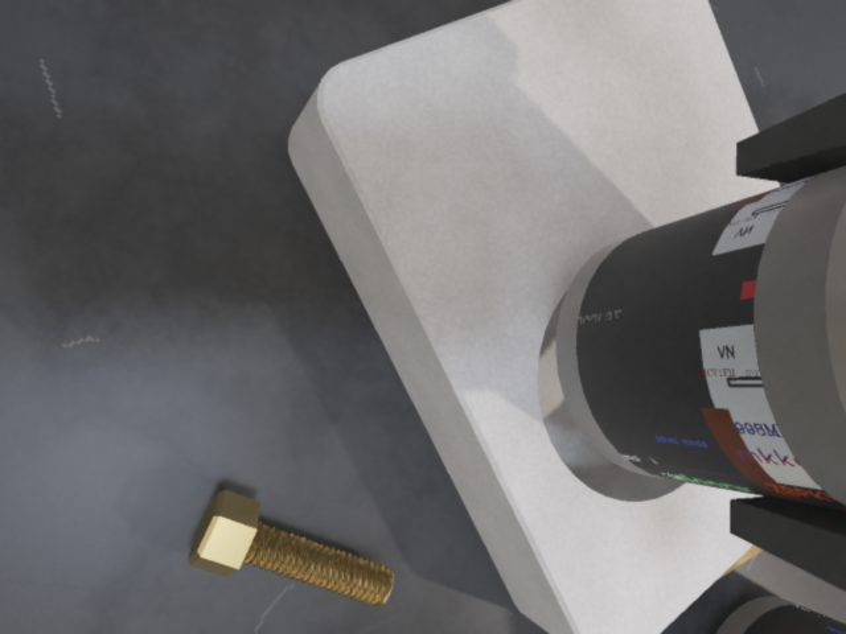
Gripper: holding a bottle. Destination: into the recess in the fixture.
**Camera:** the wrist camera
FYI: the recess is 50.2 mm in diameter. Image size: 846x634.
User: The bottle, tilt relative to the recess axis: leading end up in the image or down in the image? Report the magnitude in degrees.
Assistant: down, 4°
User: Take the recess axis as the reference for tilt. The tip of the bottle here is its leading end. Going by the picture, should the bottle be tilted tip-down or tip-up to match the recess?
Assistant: tip-up
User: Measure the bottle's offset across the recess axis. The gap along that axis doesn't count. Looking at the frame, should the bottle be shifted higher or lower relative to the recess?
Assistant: Lower
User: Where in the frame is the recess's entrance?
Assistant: [641, 377]
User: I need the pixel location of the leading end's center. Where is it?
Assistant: [649, 353]
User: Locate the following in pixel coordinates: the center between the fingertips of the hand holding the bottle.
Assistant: [781, 337]
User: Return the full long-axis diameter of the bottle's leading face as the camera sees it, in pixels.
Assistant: 217 px
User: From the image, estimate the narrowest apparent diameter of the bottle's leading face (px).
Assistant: 169 px
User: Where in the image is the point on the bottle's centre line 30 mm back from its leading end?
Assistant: [784, 344]
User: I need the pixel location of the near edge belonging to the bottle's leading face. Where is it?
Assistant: [558, 349]
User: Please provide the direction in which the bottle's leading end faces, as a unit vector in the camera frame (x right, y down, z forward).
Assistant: [-0.38, 0.10, 0.92]
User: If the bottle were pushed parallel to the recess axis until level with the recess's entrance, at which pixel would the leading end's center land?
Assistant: [641, 353]
